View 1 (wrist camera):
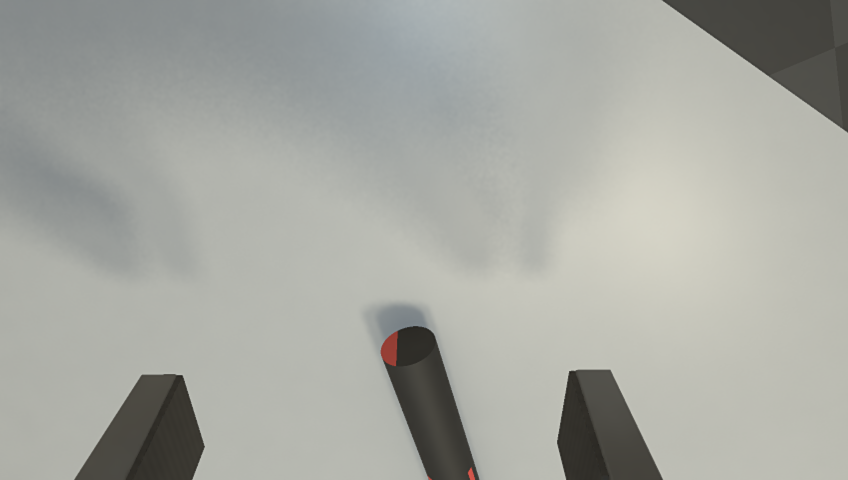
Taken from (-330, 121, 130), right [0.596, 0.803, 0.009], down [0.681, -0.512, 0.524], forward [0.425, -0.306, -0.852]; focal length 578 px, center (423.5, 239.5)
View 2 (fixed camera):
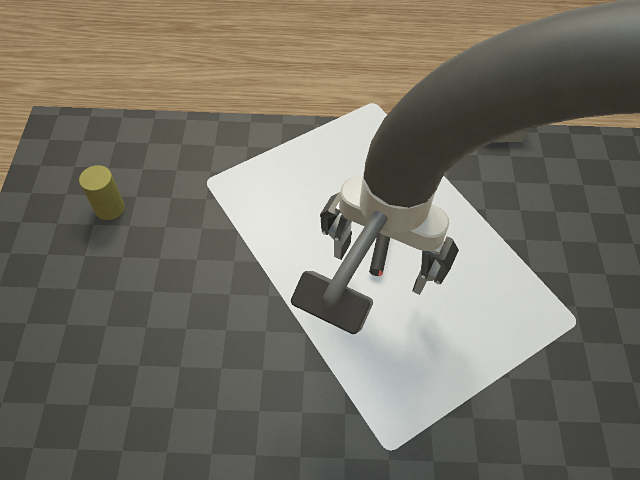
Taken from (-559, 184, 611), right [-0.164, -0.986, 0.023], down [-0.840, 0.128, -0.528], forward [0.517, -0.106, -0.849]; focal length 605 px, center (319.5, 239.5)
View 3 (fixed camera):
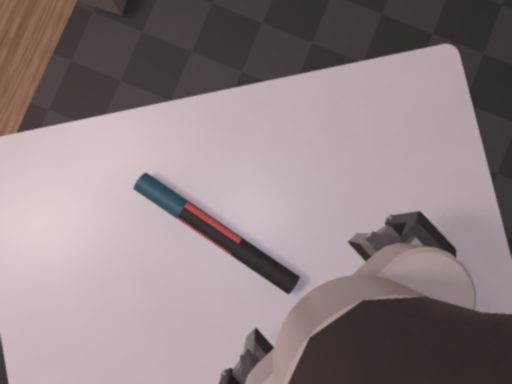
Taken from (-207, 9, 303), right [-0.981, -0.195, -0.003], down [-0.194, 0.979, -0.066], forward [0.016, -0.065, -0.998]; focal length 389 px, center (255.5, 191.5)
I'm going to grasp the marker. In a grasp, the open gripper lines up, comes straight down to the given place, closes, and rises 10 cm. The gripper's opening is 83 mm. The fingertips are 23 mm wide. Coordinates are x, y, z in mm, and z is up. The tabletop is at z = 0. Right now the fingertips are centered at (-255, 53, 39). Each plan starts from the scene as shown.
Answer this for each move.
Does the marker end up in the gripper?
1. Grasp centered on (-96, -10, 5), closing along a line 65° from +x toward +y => No.
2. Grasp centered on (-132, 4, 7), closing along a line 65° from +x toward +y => Yes.
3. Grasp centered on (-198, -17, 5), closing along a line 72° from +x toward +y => No.
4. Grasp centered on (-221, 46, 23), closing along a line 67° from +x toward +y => No.
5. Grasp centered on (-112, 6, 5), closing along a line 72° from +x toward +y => Yes.
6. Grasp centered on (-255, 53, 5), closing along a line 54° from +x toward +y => No.
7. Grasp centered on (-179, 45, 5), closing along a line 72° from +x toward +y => Yes.
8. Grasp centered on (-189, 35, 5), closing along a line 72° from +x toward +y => Yes.
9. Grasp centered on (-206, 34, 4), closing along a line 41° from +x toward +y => Yes.
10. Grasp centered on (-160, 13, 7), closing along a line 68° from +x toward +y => Yes.
